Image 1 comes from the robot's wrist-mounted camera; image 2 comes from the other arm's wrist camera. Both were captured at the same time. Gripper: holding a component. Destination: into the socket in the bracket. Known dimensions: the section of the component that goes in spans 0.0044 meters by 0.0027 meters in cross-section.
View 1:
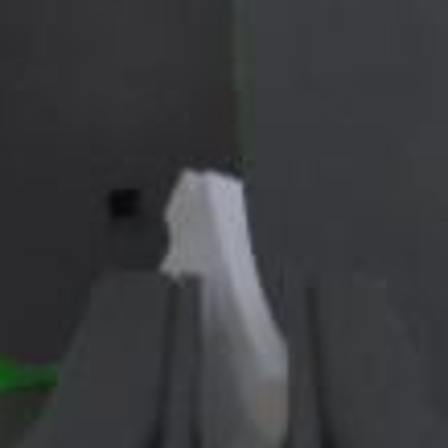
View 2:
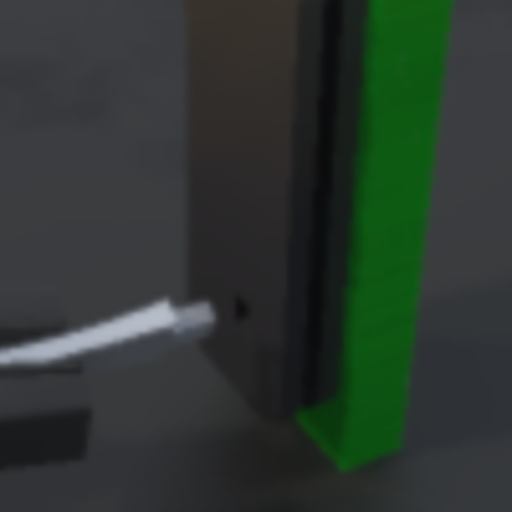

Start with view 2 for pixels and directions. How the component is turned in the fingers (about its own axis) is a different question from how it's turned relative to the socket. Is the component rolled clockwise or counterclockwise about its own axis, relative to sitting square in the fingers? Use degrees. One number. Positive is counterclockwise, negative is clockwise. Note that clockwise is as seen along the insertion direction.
-23
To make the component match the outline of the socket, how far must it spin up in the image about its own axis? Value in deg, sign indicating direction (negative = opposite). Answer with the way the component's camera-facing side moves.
25
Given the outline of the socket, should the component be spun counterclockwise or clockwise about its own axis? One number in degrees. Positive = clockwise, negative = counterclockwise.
-25
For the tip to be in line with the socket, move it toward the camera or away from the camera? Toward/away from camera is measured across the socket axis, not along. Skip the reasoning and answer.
away
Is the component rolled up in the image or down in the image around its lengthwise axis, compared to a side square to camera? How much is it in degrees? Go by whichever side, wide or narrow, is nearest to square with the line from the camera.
Can't tell exactly from this view: probably between 32° up and 37° down. A closer look or another angle would help.
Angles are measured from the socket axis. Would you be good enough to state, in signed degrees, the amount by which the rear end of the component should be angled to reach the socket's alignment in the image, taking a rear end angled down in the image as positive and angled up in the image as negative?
+4°
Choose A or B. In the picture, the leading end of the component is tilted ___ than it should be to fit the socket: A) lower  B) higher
A
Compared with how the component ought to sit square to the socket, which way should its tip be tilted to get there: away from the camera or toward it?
Away from the camera
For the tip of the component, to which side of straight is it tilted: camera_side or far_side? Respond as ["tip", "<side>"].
["tip", "camera_side"]
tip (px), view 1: (189, 194)
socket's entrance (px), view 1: (126, 212)
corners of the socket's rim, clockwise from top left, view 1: (107, 191), (143, 186), (146, 233), (110, 239)
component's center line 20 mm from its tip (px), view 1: (224, 324)
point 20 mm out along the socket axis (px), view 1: (177, 336)
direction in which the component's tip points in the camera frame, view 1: [-0.16, -0.39, 0.91]
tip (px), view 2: (209, 318)
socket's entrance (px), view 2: (241, 313)
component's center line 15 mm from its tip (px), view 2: (100, 348)
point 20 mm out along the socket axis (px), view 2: (108, 362)
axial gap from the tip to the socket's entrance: 7.4 mm
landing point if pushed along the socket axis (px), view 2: (258, 300)
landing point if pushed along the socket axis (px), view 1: (170, 154)
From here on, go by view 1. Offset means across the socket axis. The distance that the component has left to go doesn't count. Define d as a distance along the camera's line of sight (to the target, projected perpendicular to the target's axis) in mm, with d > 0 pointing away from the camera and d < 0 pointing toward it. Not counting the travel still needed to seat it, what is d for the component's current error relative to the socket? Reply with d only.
-3.7
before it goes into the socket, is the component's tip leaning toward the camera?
no
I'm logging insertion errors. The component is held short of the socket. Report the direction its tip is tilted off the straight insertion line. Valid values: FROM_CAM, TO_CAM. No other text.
FROM_CAM
